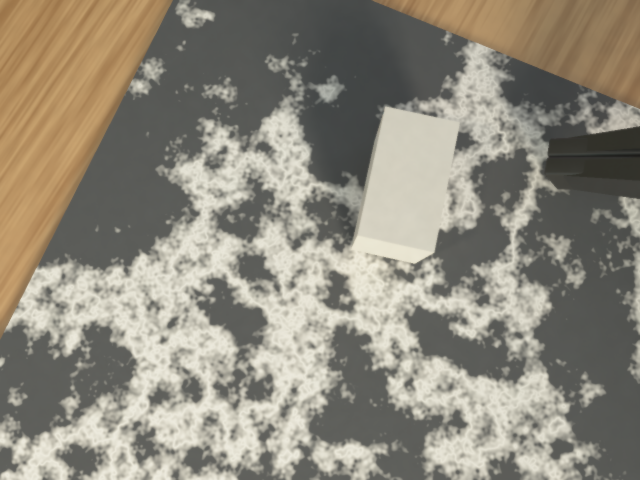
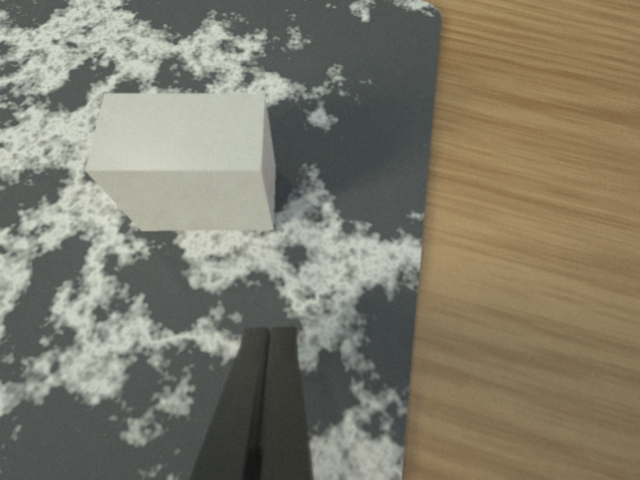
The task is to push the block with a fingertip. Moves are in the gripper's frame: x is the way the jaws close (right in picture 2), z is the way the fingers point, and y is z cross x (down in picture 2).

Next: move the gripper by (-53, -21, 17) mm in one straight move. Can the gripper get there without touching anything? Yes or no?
Yes
